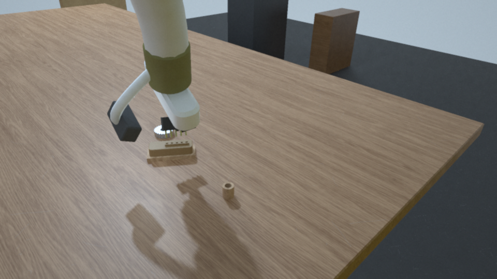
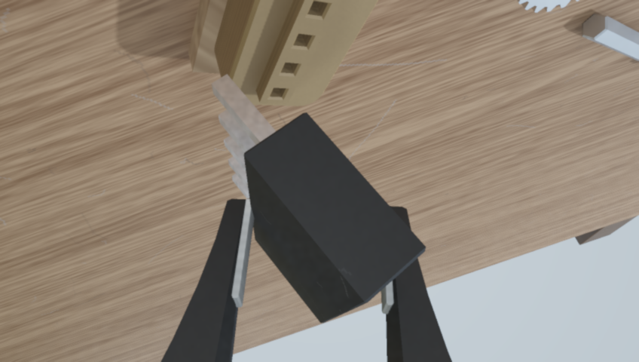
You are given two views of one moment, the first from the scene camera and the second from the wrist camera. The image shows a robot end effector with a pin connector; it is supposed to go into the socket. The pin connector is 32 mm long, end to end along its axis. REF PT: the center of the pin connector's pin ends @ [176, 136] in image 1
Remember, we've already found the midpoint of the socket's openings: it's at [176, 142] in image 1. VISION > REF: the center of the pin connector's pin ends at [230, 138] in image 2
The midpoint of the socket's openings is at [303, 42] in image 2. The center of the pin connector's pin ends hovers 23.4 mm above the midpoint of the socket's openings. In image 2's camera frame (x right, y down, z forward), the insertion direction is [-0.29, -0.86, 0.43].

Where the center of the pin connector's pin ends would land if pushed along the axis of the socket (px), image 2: [204, 35]
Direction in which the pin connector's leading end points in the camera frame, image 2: [-0.64, -0.74, 0.21]
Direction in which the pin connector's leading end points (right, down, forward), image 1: [0.07, 0.99, 0.12]
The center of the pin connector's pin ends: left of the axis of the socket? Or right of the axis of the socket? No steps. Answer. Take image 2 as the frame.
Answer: Left
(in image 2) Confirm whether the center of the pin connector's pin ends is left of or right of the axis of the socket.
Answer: Left
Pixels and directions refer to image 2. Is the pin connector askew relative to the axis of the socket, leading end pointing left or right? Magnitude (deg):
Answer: Left, 22 deg
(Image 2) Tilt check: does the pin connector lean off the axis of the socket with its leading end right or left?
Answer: Left
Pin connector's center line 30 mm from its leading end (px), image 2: [350, 285]
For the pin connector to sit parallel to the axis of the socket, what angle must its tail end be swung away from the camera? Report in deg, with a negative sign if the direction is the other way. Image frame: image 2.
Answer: -12
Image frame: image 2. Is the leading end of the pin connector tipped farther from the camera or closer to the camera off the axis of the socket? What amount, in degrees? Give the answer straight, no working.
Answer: Closer, 12 deg
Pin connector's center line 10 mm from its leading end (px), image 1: [175, 130]
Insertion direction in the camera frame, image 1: [-0.02, 0.86, 0.51]
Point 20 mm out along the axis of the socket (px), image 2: [332, 119]
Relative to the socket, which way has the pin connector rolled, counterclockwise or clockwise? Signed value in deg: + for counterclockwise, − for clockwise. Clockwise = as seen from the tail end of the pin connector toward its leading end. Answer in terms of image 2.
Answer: 22
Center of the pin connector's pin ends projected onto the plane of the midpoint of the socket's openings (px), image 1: [177, 149]
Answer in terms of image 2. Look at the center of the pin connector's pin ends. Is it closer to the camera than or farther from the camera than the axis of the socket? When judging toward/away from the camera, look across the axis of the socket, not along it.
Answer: Closer
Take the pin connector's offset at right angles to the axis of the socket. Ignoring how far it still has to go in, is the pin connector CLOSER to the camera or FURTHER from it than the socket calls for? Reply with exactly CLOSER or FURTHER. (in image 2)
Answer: CLOSER
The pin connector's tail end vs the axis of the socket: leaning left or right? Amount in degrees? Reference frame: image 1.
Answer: 0 deg
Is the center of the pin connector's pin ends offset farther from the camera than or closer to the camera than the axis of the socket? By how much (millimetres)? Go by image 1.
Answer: Closer, 20.0 mm
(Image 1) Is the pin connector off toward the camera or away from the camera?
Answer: toward the camera
